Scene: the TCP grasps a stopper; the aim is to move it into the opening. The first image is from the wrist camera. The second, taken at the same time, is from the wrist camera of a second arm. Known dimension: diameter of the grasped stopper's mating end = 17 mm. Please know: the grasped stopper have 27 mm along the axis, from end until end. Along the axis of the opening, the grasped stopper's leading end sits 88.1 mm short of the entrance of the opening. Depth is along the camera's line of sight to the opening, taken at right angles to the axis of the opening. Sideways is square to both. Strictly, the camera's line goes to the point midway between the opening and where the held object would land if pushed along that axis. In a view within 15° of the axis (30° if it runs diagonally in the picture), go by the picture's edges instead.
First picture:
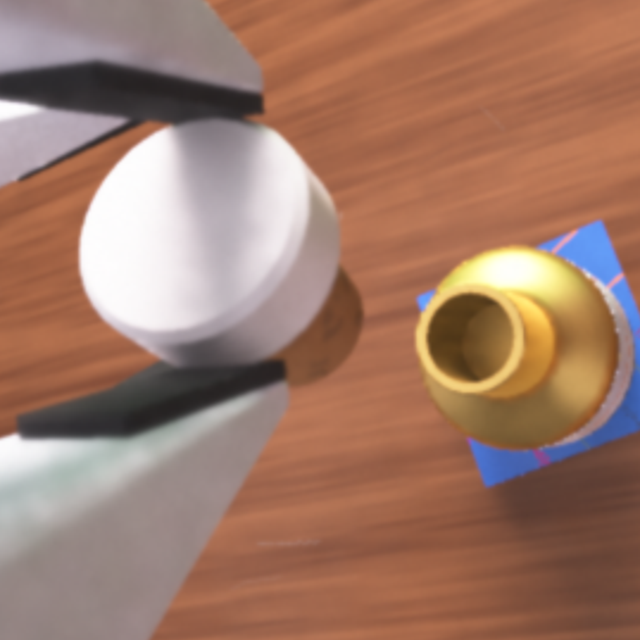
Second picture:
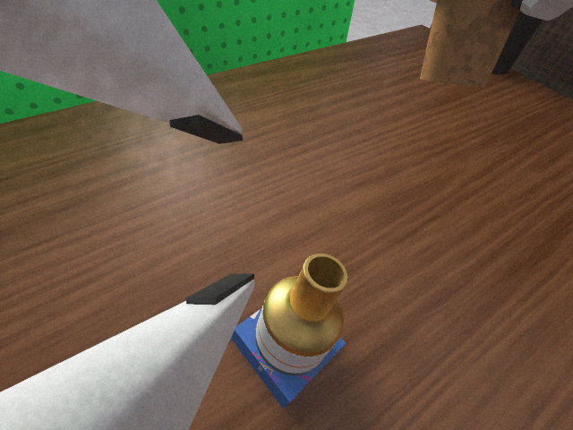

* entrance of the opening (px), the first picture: (469, 337)
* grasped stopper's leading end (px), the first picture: (300, 323)
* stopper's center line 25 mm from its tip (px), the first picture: (198, 231)
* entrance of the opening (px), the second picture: (326, 271)
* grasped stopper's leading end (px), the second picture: (451, 82)
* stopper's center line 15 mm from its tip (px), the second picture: (475, 11)
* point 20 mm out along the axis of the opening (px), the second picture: (341, 244)
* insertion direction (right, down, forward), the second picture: [-0.22, 0.70, 0.68]
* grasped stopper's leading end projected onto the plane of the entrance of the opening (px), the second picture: (336, 276)
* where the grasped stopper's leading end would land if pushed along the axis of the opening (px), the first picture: (488, 355)
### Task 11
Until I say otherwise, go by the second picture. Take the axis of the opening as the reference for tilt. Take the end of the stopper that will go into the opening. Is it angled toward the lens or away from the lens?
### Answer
Toward the lens
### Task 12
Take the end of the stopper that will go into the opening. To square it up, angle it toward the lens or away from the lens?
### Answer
Away from the lens
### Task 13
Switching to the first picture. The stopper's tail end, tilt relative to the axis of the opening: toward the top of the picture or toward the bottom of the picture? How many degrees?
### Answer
up, 17 degrees
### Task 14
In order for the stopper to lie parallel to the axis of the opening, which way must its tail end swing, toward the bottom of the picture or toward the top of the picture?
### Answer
down
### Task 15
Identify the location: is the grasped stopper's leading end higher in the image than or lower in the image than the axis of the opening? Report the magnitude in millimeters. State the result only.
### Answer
lower, 3.4 mm
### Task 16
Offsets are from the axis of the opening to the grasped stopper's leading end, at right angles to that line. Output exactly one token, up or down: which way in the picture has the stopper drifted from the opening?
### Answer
down
